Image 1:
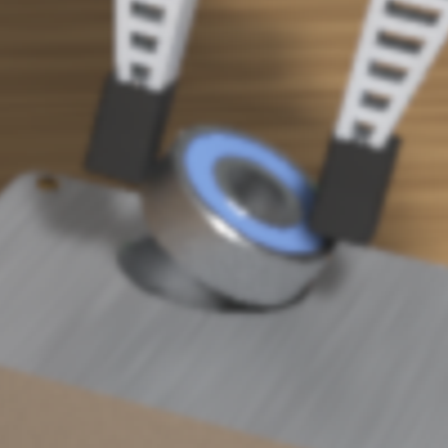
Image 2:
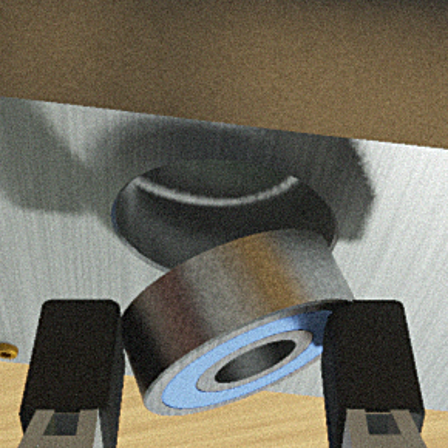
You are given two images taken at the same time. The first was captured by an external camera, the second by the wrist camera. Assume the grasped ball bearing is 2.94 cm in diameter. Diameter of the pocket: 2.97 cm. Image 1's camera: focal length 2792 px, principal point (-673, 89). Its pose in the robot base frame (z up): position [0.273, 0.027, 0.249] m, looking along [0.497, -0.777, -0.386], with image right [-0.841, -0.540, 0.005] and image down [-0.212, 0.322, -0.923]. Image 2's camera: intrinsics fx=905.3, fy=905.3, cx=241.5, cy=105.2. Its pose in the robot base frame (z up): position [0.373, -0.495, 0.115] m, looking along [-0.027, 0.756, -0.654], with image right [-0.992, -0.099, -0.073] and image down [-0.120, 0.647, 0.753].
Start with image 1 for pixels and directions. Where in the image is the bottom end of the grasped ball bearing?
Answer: (222, 234)
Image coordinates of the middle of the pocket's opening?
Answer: (214, 270)
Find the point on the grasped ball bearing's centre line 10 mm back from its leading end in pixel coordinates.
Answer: (257, 192)
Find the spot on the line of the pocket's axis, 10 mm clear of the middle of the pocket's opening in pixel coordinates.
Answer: (222, 214)
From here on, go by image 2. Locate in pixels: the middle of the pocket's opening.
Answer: (224, 229)
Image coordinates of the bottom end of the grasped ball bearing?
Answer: (225, 291)
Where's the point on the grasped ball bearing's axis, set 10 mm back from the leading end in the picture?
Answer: (255, 361)
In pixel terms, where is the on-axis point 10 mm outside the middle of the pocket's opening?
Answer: (217, 295)
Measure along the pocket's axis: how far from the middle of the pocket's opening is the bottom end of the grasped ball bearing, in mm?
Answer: 8 mm
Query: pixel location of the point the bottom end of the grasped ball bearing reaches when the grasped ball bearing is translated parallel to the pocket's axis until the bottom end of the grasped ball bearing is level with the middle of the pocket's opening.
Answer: (230, 240)
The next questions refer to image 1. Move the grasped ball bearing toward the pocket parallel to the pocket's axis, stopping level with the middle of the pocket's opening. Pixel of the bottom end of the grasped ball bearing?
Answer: (216, 278)
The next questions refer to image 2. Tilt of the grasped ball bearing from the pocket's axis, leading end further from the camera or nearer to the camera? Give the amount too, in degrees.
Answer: 5.9° nearer
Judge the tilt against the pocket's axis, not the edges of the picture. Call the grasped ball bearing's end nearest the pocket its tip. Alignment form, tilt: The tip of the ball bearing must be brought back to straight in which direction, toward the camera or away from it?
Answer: The tip must be brought back 5.9° away from the camera.
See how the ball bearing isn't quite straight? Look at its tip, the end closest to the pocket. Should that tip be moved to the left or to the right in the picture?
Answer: Right
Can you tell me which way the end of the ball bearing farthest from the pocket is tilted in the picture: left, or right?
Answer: Right
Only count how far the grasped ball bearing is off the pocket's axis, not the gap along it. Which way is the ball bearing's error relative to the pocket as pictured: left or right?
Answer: Right
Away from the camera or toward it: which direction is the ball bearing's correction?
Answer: Toward the camera.
